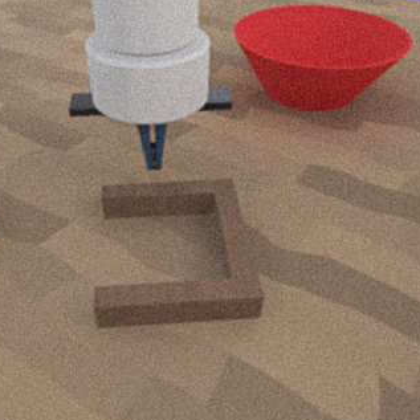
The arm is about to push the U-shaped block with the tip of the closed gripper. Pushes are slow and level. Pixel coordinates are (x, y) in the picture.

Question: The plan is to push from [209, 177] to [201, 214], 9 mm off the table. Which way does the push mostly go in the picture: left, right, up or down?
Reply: down

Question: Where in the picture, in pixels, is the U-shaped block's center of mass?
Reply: [191, 243]

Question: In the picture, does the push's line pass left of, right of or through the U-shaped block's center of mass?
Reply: Through it

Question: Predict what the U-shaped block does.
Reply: It slides along with almost no turn.
